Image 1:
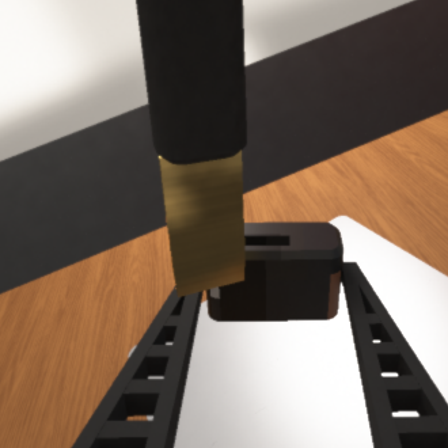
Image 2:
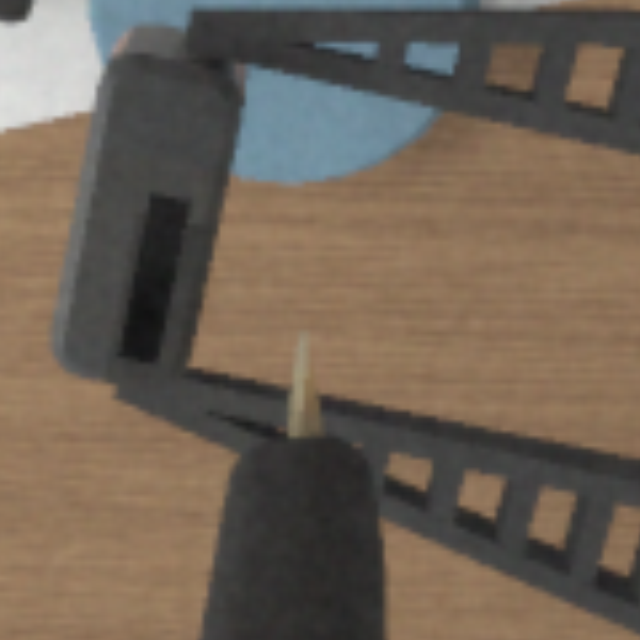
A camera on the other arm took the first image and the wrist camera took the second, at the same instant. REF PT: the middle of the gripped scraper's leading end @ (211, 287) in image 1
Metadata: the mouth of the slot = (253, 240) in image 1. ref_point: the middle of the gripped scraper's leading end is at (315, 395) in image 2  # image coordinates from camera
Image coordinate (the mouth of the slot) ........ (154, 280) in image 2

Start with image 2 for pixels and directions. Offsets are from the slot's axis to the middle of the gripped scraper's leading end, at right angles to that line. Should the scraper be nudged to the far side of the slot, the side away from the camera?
No
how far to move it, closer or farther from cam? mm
closer, 12.0 mm
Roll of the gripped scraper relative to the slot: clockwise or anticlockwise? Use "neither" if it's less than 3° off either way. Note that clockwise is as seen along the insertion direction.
anticlockwise
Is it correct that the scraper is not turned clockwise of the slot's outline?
Yes
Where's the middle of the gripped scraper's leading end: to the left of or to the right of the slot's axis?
right
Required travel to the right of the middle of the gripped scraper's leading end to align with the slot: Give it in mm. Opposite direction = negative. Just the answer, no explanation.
-19.9
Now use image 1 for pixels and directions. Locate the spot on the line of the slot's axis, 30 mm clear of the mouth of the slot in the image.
(251, 144)
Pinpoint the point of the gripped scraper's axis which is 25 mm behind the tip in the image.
(204, 196)
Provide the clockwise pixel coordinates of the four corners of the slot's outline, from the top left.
(218, 235), (289, 235), (290, 245), (216, 246)
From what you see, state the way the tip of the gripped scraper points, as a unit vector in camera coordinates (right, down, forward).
[-0.01, 0.91, 0.42]
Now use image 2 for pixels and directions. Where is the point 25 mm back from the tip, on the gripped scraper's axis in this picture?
(309, 475)
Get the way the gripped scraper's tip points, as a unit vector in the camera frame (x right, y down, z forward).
[0.02, -0.30, 0.95]
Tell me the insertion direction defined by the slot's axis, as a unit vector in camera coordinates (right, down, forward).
[-0.02, -0.30, 0.95]
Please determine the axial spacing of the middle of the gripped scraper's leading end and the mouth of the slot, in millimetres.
2.2
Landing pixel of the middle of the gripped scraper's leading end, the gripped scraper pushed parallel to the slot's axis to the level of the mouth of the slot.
(314, 389)
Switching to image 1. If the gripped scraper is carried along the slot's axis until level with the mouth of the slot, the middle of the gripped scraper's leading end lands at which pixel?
(212, 294)
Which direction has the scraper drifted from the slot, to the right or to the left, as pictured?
It has drifted to the left.
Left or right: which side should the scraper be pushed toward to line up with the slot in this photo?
right
